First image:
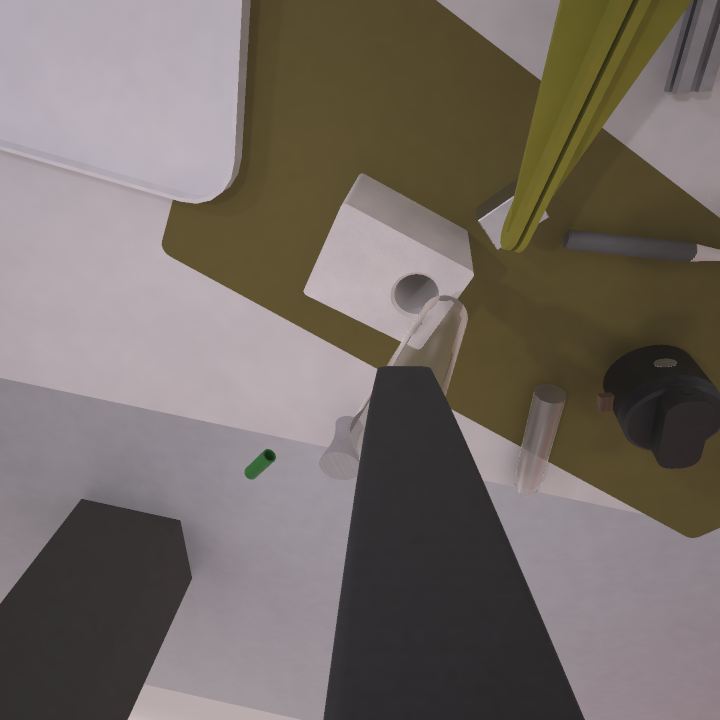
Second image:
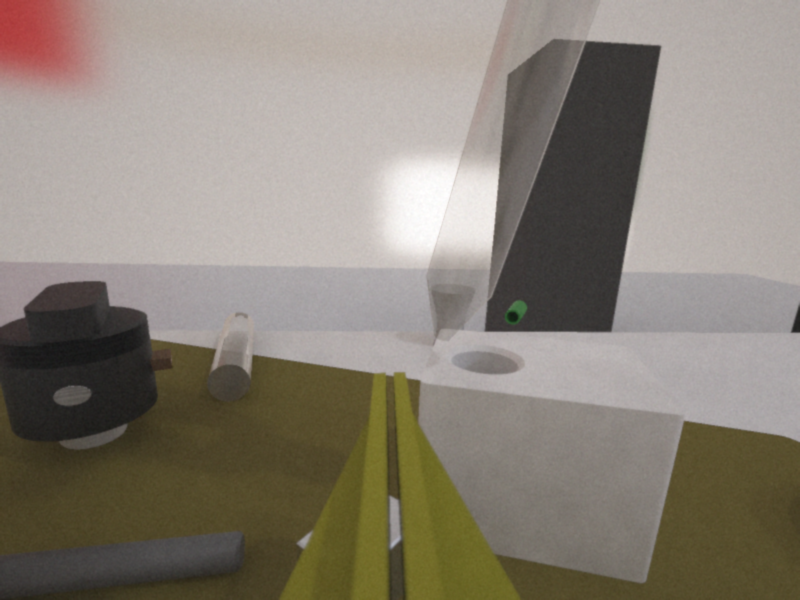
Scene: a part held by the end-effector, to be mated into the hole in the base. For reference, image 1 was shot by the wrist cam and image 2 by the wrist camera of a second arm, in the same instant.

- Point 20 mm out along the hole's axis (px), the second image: (489, 307)
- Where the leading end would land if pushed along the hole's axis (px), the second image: (440, 362)
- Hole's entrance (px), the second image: (484, 358)
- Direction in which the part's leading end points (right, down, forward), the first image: [0.31, -0.41, 0.86]
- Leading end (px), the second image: (441, 336)
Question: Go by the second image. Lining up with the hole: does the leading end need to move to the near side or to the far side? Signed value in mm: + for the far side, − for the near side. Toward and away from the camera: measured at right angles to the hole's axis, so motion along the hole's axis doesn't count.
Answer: 8.0
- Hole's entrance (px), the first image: (416, 296)
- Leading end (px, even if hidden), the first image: (449, 305)
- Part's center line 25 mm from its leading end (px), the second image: (462, 272)
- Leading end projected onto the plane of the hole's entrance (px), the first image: (449, 296)
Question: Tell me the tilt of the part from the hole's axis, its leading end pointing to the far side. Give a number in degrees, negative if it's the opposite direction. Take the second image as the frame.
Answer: 6
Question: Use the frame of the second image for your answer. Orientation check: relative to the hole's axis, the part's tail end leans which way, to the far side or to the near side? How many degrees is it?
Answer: 6 degrees to the near side
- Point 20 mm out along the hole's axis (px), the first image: (414, 314)
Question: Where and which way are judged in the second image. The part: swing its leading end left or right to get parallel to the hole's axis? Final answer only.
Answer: Right
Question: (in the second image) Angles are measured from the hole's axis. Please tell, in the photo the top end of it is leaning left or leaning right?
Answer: right
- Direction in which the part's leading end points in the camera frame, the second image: [-0.24, 0.89, 0.40]
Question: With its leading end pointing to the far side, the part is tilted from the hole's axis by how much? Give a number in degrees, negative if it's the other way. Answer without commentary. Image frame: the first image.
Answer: 12
